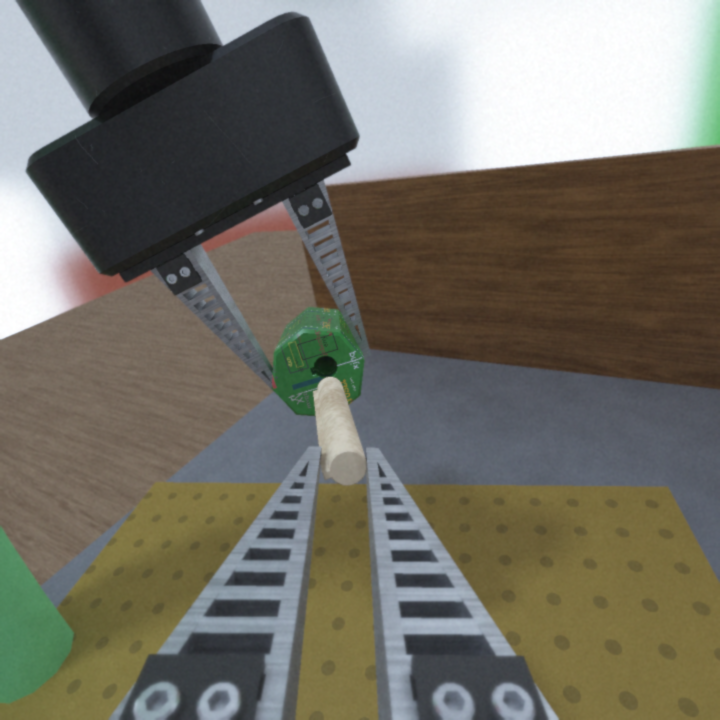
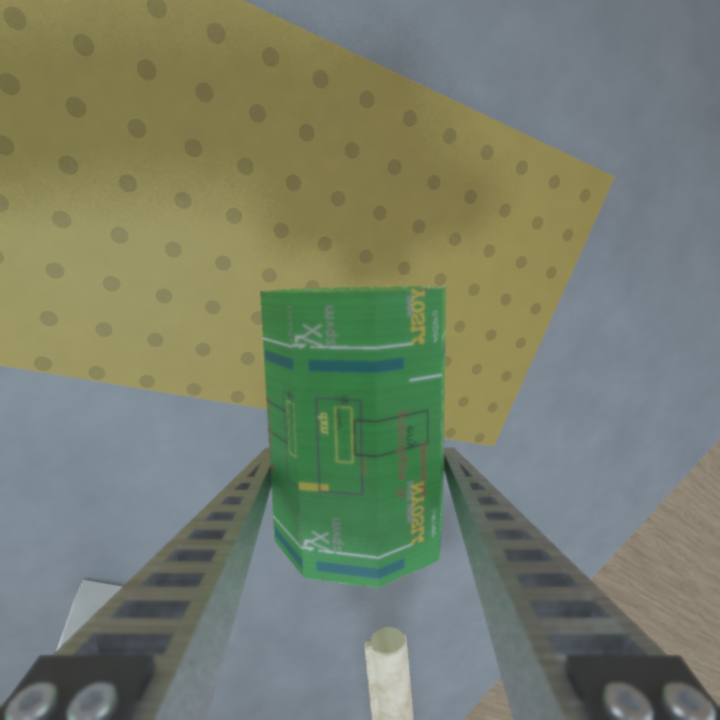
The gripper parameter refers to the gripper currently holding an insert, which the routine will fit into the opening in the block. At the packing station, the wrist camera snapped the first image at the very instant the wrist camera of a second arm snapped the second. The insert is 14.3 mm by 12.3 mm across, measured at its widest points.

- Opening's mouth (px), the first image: (325, 367)
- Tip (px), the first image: (330, 388)
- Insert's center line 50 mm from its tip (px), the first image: (338, 427)
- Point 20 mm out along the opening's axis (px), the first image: (325, 378)
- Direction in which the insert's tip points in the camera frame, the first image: [-0.13, -0.23, 0.96]
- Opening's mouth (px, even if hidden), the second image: (380, 539)
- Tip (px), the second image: (388, 639)
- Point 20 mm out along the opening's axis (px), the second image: (381, 594)
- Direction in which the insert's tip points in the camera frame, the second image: [-0.09, -0.98, -0.17]
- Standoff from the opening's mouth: 37 mm
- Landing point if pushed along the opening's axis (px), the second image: (387, 538)
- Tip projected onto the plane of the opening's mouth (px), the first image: (329, 367)

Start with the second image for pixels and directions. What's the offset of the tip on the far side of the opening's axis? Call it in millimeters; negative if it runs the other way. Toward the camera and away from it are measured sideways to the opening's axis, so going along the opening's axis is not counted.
1

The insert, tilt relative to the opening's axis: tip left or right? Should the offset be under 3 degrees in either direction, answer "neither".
Left

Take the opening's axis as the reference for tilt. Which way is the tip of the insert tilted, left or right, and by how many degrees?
Left, 4 degrees

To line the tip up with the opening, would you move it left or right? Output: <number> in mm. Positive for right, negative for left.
-2

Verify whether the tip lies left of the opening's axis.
No

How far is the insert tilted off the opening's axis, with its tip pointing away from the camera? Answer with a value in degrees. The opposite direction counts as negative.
0

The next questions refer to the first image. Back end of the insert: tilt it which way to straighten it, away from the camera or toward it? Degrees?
Away from the camera, 2°
